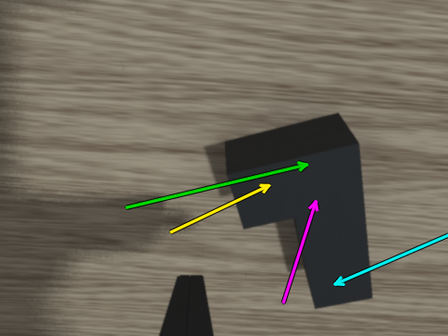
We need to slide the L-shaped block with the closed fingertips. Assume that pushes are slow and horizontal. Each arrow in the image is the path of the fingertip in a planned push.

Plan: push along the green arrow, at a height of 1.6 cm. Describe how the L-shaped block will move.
It slides, and turns clockwise by about 30° (seen from above).
